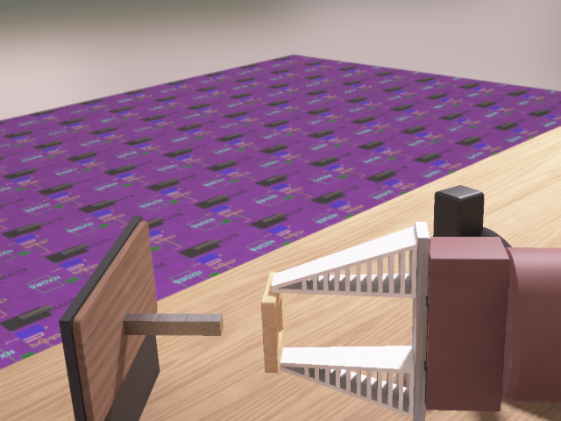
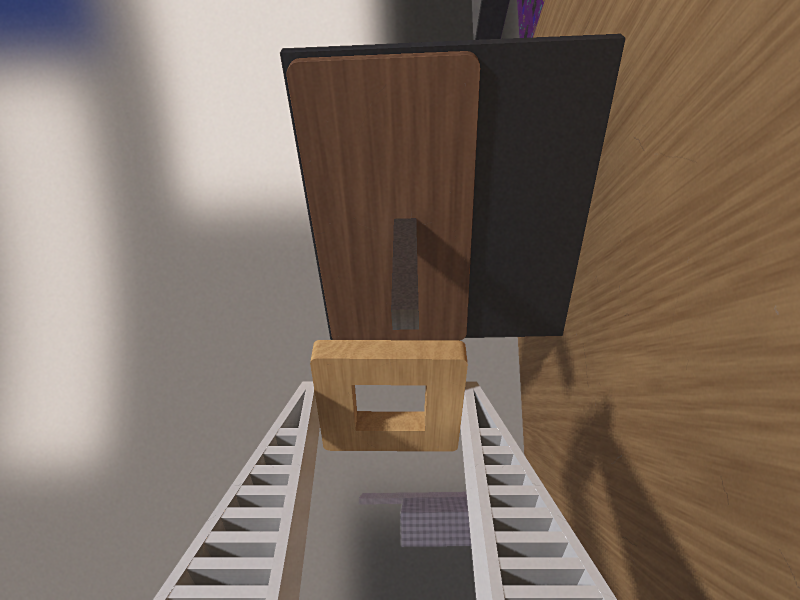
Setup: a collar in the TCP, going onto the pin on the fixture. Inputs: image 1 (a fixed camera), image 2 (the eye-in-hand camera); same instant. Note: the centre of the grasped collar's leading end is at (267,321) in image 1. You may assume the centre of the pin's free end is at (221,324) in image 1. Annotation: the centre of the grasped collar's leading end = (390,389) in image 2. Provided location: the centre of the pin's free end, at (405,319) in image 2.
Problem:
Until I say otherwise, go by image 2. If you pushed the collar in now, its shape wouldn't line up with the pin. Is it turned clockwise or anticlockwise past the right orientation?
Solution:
It's turned clockwise past it.
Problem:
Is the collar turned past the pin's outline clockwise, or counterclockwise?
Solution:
clockwise
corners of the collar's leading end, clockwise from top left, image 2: (312,338), (466,339), (455,432), (326,431)
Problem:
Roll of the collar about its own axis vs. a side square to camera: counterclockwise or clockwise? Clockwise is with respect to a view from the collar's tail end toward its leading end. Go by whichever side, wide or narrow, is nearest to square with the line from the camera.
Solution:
counterclockwise
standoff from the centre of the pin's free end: 23.8 mm
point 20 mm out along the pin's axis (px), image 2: (405,369)
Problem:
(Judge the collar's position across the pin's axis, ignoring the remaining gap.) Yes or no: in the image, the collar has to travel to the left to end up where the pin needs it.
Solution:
No
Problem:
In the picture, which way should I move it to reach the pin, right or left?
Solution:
right
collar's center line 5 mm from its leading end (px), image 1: (277,321)
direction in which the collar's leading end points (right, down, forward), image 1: [-0.99, 0.01, 0.11]
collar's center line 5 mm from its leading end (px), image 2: (389,404)
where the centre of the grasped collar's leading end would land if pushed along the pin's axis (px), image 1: (220,320)
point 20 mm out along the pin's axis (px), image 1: (260,325)
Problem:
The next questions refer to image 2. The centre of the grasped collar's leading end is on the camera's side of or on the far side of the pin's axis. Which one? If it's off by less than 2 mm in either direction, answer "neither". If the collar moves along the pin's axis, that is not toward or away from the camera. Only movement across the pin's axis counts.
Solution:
far side
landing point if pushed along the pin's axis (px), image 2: (392,328)
